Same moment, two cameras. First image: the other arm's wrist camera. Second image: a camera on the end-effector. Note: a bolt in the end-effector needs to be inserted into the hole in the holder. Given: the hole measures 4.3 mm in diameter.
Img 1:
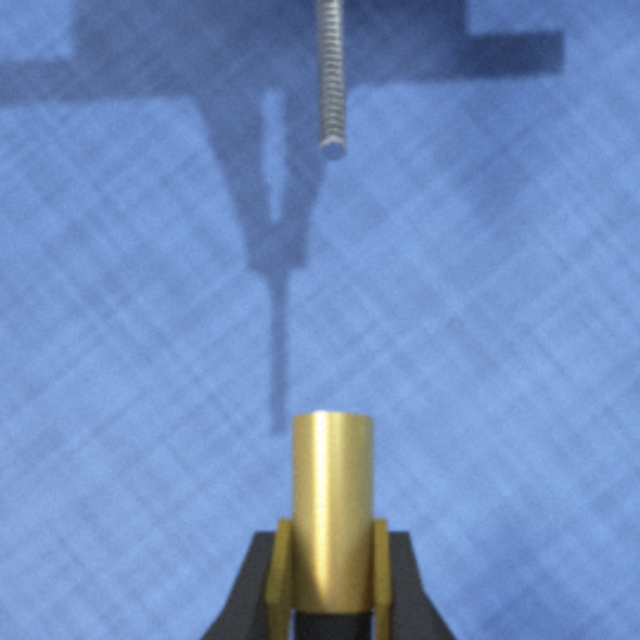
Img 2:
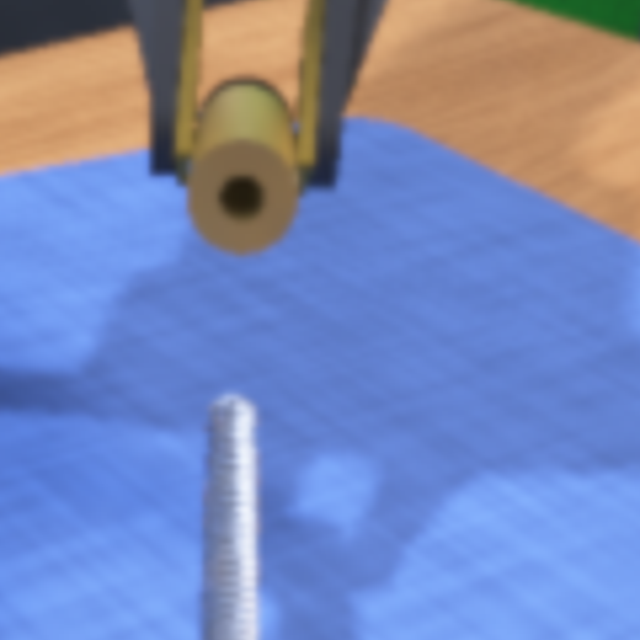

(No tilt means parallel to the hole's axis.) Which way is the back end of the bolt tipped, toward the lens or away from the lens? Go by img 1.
Away from the lens
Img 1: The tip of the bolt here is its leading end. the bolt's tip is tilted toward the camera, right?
yes
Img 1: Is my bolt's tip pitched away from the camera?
No.
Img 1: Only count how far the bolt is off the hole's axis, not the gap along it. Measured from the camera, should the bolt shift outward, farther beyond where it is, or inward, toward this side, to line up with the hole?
Inward
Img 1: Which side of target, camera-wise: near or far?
Far.
